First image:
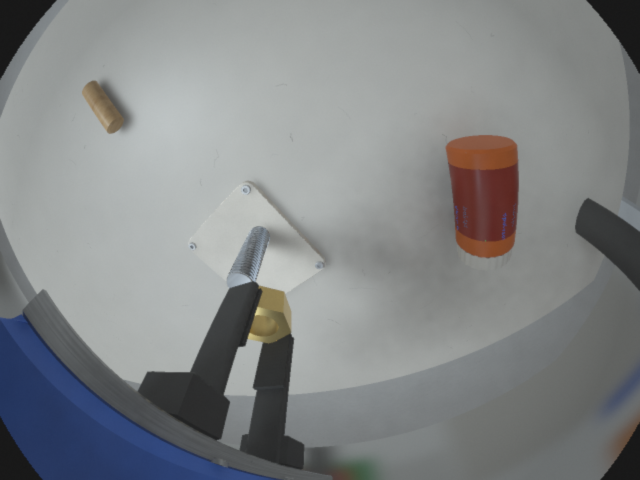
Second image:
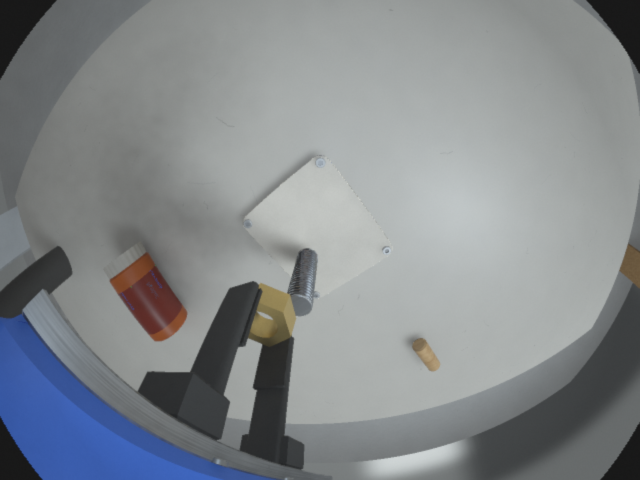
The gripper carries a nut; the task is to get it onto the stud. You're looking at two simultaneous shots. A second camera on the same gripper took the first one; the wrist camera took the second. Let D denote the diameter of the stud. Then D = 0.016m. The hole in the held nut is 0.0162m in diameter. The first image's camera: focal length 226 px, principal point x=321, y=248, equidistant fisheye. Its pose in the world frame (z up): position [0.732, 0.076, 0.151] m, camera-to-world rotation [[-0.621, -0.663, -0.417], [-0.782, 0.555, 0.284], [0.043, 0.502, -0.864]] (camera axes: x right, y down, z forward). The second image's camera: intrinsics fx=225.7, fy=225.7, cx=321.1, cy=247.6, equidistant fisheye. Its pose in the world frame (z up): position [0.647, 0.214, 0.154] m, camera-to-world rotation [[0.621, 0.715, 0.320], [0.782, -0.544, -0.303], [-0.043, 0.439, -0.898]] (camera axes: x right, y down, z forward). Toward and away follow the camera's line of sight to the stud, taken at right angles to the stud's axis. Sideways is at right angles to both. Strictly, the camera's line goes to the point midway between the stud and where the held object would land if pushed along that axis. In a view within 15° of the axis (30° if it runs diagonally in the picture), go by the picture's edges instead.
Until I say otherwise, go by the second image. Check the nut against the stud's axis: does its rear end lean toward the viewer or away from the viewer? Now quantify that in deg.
2° toward
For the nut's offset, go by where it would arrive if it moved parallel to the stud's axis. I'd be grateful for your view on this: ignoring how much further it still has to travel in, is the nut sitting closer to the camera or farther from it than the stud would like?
closer
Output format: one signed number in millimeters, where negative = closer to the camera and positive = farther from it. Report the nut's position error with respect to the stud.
-2.0
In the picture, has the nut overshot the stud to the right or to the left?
It has overshot to the left.
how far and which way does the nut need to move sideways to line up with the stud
14.5 mm right
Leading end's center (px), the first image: x=263, y=305
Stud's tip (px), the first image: x=239, y=284
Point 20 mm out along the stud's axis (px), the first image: x=229, y=311
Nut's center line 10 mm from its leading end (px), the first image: x=261, y=320
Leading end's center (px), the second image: x=268, y=307
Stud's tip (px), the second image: x=298, y=306
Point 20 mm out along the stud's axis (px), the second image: x=292, y=333
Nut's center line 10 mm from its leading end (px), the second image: x=262, y=320
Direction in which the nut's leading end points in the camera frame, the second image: [0.10, -0.40, 0.91]
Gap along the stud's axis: 0.0087 m
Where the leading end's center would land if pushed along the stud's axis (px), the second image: x=272, y=296
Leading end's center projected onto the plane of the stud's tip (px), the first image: x=265, y=293
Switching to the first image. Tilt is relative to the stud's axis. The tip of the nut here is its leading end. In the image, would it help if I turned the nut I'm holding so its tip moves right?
Yes
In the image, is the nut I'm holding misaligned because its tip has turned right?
No
